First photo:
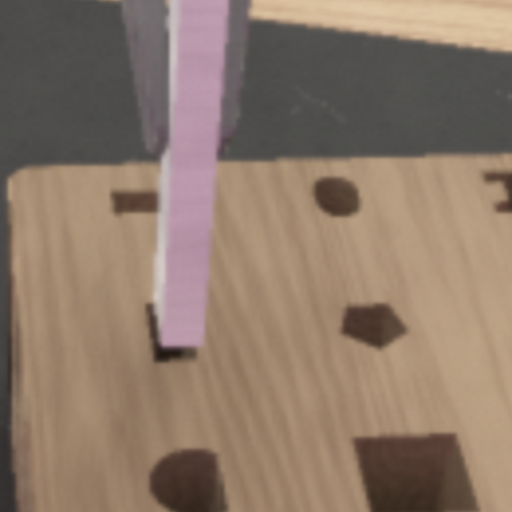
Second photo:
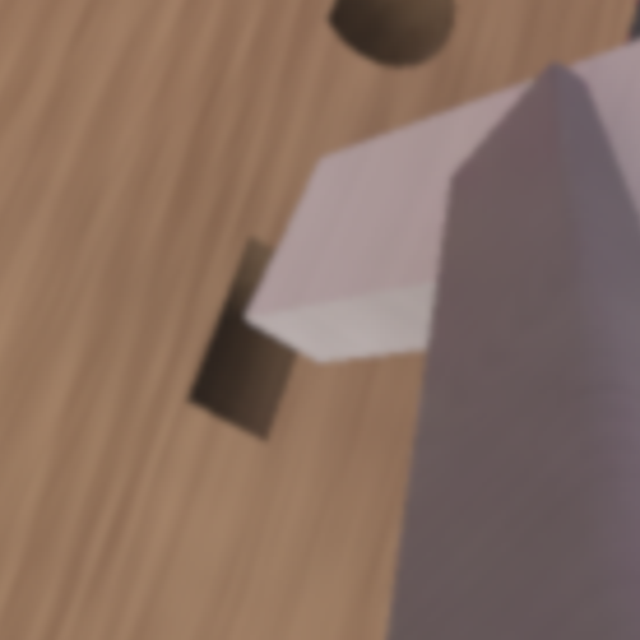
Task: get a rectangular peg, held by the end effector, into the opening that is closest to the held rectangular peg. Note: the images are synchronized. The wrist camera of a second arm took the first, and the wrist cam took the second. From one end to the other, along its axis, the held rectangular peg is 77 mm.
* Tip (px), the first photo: (178, 323)
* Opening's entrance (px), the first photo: (171, 331)
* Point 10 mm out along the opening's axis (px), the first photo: (174, 294)
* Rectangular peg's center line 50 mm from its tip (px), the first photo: (192, 94)
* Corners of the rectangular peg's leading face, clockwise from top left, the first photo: (156, 301), (192, 301), (199, 346), (163, 347)
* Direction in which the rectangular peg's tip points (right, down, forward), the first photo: [-0.01, 0.75, 0.67]
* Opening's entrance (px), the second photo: (257, 336)
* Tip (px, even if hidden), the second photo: (317, 259)
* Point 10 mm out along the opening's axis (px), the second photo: (307, 315)
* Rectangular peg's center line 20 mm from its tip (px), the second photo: (421, 233)
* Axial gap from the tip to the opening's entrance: 0.008 m
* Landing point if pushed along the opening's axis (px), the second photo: (278, 277)
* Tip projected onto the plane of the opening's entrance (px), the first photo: (175, 352)
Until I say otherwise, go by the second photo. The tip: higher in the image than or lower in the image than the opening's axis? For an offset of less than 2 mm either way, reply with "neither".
Higher
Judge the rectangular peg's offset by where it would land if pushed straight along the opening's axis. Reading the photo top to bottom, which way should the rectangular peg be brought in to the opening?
Toward the bottom
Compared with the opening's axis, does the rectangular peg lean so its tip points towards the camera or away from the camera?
Away
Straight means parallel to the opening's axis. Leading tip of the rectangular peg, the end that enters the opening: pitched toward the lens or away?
Away
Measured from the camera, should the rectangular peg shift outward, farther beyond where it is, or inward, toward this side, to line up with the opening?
Inward
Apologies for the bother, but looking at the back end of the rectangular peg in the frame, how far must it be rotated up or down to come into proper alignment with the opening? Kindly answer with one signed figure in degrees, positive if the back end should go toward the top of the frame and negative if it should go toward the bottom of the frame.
+5°
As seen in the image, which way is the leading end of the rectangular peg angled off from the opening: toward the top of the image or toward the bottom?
top
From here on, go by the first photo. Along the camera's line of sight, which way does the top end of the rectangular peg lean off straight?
Away from the camera
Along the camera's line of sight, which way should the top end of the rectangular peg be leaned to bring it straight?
Toward the camera
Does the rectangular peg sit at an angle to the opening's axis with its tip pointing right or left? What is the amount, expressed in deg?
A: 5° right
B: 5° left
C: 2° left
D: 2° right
D
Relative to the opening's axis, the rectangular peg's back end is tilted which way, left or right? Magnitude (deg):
Left, 2°
